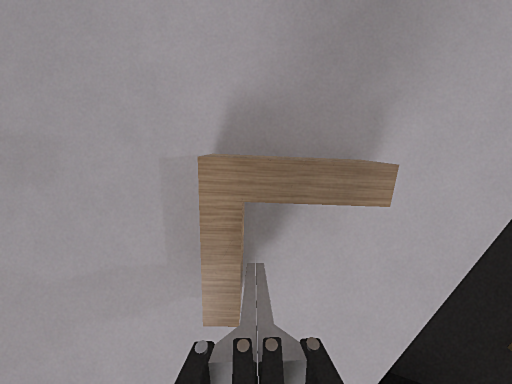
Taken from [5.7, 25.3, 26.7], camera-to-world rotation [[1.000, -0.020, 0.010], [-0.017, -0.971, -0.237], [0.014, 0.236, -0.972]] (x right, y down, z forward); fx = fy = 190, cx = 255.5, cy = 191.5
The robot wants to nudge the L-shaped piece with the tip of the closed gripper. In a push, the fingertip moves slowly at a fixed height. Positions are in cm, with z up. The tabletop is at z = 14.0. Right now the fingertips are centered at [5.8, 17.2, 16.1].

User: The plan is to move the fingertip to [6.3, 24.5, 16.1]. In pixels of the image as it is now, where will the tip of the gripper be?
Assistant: [263, 160]

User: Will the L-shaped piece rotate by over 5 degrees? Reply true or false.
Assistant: false

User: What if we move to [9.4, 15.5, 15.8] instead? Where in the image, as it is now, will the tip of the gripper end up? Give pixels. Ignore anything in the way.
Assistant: [309, 292]

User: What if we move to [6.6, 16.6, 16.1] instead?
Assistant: [269, 282]
